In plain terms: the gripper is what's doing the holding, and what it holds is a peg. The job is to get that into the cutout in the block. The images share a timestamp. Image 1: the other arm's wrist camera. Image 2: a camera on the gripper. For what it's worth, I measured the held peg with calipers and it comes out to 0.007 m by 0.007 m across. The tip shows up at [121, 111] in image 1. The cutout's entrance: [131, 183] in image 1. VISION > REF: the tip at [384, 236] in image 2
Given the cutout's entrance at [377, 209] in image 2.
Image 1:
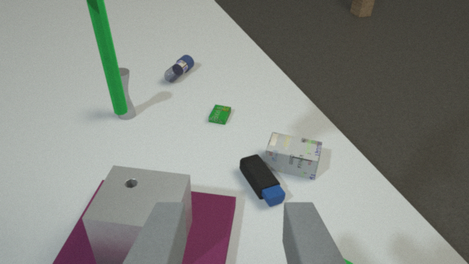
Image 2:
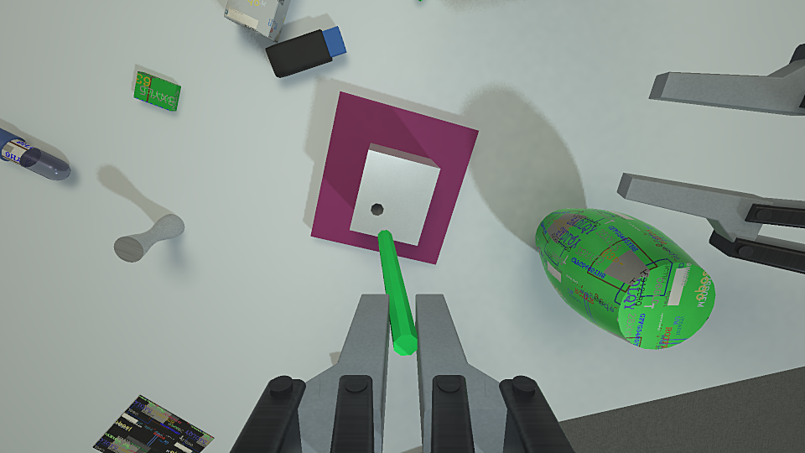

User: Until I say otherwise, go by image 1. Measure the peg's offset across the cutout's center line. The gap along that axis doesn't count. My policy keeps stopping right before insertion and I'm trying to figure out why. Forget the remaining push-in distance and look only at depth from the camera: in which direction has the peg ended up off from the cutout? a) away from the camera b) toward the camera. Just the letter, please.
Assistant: b

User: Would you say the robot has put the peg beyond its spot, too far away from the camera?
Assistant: No

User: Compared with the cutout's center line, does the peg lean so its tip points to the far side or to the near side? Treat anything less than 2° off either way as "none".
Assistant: far side
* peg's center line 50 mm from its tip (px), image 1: [101, 27]
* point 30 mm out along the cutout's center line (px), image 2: [376, 223]
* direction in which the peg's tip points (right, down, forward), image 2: [-0.12, -0.34, 0.93]
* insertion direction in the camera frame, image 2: [-0.06, -0.31, 0.95]
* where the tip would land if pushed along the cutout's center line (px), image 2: [383, 205]
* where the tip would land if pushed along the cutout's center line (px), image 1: [134, 187]

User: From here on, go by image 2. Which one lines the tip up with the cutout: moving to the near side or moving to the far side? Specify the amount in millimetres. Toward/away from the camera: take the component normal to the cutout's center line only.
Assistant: far side, 2.8 mm

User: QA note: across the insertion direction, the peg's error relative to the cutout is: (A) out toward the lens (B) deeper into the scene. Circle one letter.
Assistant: A
